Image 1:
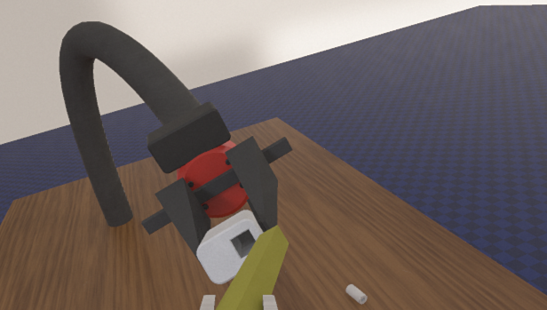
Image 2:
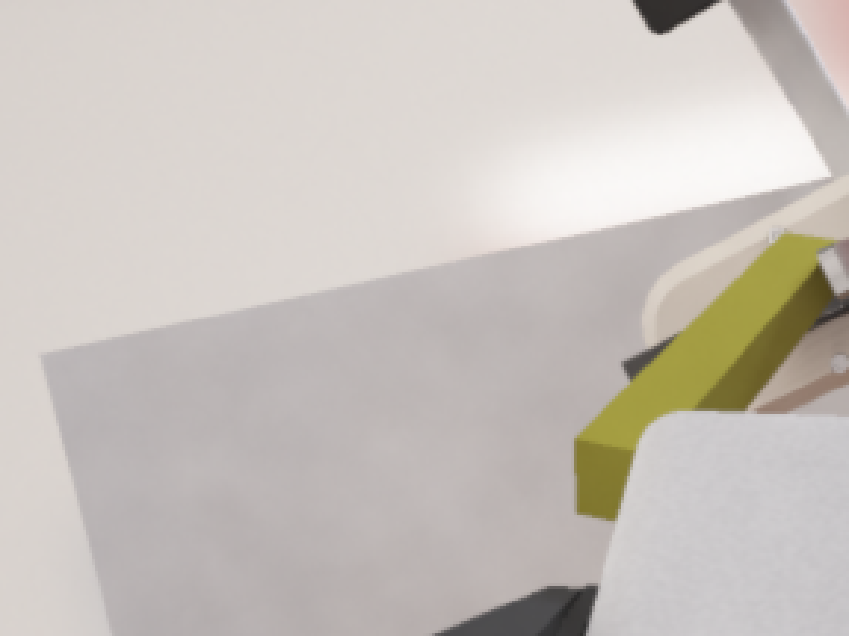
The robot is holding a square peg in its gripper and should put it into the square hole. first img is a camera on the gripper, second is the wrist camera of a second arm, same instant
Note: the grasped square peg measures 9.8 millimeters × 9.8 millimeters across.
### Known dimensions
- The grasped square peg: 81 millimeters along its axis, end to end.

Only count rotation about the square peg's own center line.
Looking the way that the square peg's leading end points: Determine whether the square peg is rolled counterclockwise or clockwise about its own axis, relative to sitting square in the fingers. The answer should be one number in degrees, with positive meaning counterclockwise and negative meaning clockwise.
+32
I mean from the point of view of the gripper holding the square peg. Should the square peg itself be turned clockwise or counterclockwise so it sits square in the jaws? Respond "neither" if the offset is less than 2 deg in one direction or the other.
clockwise
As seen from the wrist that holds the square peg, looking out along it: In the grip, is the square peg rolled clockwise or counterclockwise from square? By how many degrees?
32 deg counterclockwise
